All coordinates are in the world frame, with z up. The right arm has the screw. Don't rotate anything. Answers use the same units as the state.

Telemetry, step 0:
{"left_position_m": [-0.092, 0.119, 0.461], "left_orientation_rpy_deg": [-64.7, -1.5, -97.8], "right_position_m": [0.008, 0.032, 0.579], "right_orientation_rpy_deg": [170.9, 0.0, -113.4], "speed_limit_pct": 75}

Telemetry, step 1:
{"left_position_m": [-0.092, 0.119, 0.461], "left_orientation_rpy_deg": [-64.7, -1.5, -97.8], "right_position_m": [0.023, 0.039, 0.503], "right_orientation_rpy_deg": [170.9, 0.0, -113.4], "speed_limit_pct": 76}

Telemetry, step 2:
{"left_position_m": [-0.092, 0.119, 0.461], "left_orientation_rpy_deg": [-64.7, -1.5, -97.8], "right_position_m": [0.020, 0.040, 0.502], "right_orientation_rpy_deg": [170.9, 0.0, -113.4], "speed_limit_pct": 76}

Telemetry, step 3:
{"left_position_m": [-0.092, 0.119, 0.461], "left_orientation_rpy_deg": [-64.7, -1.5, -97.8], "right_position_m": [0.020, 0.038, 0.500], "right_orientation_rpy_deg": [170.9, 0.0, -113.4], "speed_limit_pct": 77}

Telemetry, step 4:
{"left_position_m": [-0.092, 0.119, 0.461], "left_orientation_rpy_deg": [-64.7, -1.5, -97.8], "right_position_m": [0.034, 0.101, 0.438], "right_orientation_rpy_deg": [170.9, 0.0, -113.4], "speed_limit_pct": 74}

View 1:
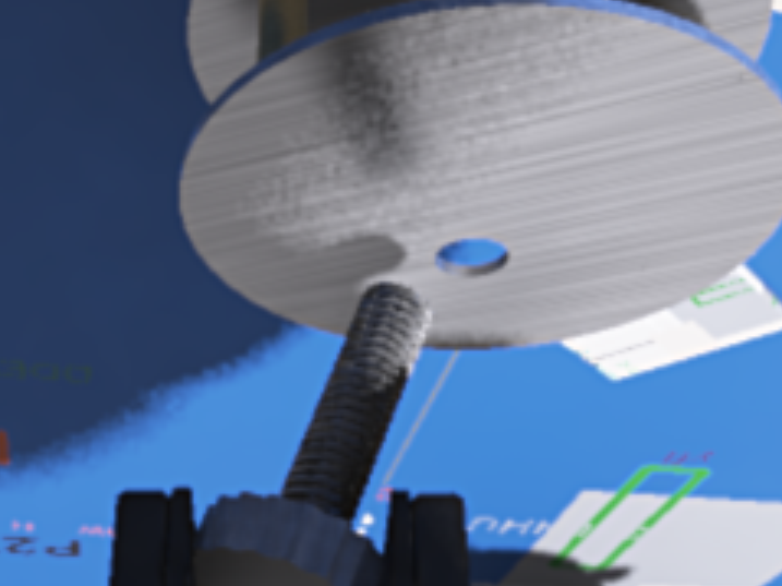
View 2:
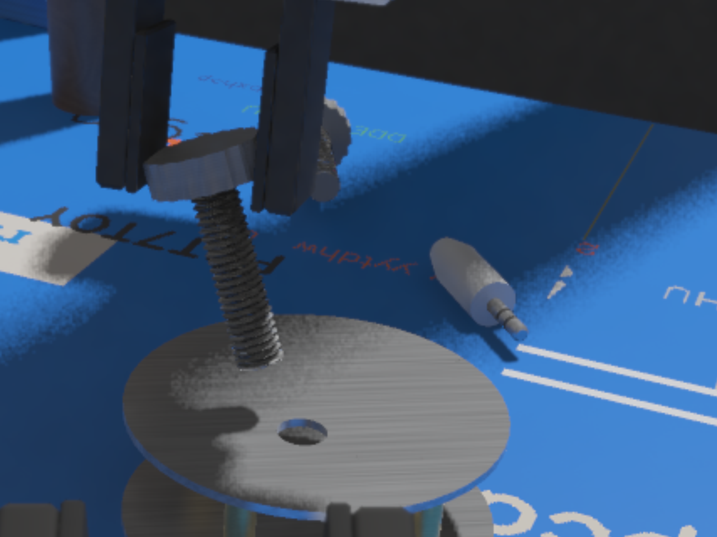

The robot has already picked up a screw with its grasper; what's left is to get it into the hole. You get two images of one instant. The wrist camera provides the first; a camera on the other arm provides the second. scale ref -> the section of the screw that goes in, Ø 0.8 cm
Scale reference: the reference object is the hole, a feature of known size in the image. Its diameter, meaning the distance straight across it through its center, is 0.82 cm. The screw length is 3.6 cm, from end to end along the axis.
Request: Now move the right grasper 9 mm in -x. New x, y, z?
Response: [0.025, 0.101, 0.438]
